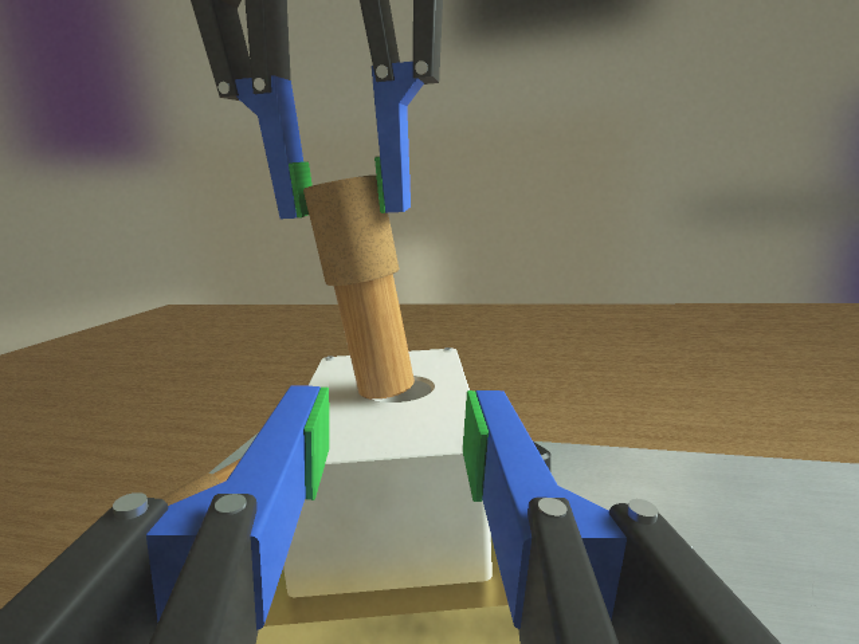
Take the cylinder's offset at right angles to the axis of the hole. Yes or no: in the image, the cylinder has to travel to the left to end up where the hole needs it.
No

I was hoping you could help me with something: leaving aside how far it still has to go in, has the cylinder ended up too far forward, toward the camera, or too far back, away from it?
forward

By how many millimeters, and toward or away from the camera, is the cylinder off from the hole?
4.9 mm toward the camera.

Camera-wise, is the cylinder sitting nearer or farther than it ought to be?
nearer

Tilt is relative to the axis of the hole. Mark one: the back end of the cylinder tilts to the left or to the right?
left
